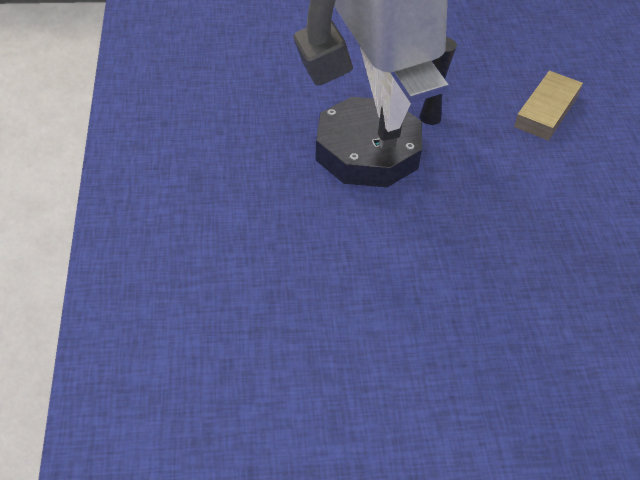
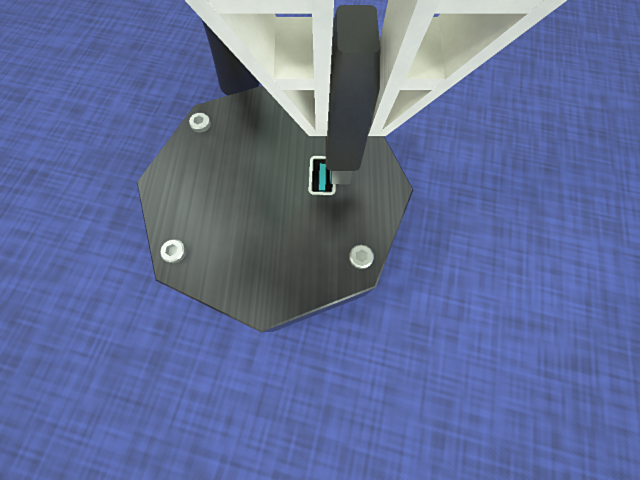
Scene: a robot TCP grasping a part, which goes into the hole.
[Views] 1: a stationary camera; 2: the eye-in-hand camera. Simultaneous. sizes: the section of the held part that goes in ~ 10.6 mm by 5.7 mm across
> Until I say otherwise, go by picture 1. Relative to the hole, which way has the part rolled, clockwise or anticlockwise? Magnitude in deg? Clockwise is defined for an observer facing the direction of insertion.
Anticlockwise, 1.8°
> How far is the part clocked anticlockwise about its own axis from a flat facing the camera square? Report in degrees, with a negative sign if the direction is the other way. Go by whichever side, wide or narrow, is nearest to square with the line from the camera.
+28.1
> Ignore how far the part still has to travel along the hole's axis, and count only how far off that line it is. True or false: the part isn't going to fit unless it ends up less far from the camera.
False
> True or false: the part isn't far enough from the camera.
True
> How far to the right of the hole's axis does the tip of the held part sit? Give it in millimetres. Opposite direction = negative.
+4.2
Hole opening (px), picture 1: (381, 141)
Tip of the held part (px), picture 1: (387, 145)
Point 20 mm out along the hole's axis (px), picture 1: (384, 119)
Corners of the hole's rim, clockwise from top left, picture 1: (372, 140), (387, 137), (390, 143), (375, 146)
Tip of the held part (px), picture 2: (339, 168)
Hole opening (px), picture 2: (322, 175)
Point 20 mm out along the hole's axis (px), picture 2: (323, 124)
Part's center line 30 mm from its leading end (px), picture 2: (351, 74)
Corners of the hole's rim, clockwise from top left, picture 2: (312, 158), (333, 158), (332, 192), (311, 192)
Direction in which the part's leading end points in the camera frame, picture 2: [0.00, 0.32, 0.95]
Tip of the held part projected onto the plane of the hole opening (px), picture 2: (339, 168)
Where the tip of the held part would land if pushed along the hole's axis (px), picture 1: (387, 145)
